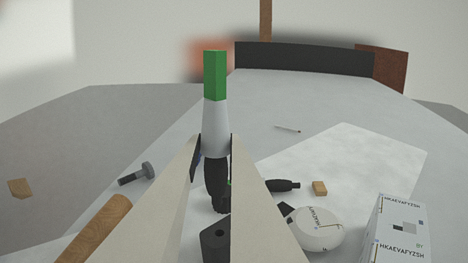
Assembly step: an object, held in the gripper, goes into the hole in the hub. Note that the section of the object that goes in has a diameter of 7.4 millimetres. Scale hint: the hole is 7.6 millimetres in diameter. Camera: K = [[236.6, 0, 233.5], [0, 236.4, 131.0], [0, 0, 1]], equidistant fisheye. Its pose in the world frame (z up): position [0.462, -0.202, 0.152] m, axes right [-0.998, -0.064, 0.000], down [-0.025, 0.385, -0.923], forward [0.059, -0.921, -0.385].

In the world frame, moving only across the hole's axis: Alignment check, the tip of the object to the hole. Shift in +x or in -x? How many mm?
-x, 0.9 mm

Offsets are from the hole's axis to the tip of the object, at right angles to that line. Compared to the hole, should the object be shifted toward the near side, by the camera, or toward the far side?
Toward the near side, 1.9 mm.

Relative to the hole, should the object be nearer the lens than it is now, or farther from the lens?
Nearer

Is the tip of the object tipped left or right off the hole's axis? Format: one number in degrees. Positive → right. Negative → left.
-1

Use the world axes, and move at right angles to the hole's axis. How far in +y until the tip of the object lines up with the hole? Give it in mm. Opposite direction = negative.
1.8

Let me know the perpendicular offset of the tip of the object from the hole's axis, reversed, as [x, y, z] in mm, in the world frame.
[-0.9, 1.8, 0.0]

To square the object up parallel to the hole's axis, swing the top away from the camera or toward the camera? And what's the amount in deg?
Away, 1°

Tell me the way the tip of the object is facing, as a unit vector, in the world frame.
[0.02, -0.01, -1.00]

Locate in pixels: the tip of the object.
(216, 203)

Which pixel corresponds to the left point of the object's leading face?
(211, 203)

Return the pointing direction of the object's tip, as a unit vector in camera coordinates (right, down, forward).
[-0.02, 0.92, 0.39]

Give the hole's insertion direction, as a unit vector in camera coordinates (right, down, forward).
[0.00, 0.92, 0.39]

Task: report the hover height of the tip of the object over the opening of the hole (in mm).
28.7 mm

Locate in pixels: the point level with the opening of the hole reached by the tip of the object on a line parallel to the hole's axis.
(218, 231)
